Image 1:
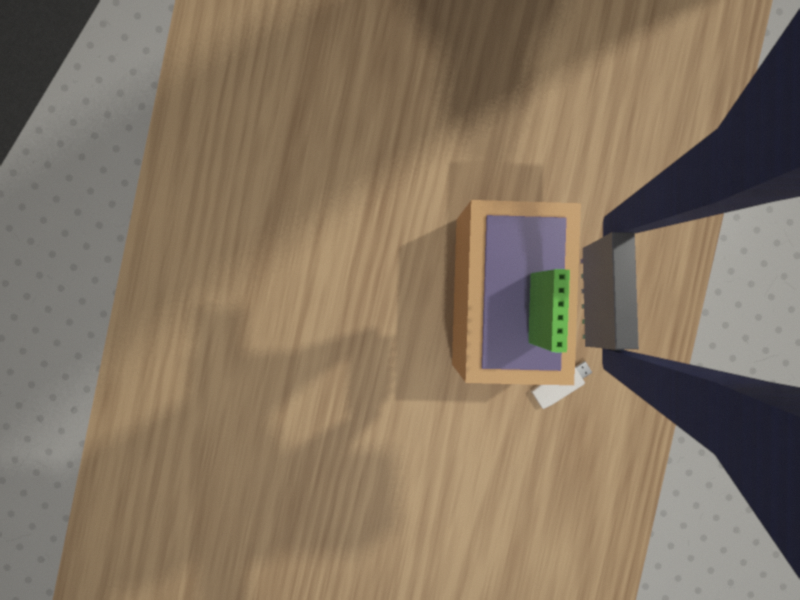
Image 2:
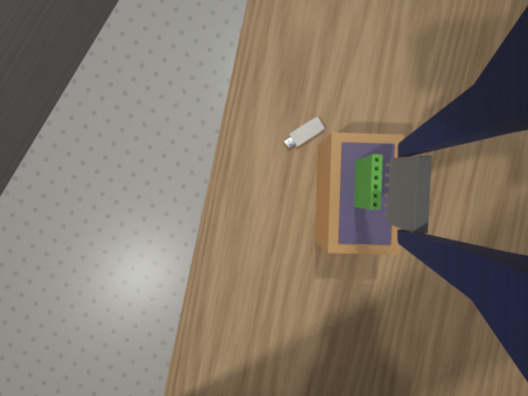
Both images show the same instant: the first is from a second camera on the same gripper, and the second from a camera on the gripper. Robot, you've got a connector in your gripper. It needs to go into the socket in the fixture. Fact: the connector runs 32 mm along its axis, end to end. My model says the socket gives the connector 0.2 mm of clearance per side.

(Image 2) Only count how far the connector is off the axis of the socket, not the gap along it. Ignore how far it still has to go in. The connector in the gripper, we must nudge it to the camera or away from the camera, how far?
Away from the camera, 1.8 mm.
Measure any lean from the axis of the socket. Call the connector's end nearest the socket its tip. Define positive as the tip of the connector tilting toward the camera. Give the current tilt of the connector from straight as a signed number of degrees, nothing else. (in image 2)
2.9
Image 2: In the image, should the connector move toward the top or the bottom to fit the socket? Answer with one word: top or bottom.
top
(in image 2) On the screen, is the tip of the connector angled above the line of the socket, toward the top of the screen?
Yes
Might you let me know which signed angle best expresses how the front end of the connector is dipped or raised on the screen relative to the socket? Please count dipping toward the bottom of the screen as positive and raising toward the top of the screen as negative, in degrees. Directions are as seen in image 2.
-4.9°
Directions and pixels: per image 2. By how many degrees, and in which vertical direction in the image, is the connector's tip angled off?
4.9° up
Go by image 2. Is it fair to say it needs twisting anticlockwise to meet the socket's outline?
No
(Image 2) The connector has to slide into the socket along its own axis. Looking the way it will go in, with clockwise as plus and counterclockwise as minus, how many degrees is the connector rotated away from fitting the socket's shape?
-1.9°
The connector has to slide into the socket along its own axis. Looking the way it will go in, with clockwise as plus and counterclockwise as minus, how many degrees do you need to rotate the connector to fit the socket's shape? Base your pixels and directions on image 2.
+1.9°
